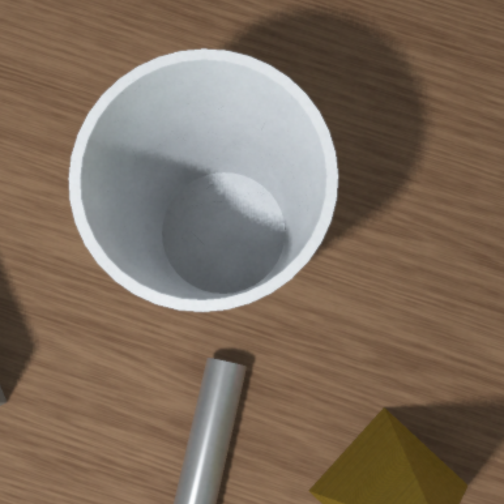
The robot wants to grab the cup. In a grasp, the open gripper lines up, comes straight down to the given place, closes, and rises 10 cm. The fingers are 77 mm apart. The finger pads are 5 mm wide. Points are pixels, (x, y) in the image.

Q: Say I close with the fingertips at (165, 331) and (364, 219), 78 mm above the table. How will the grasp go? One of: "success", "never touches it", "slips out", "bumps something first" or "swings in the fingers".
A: slips out
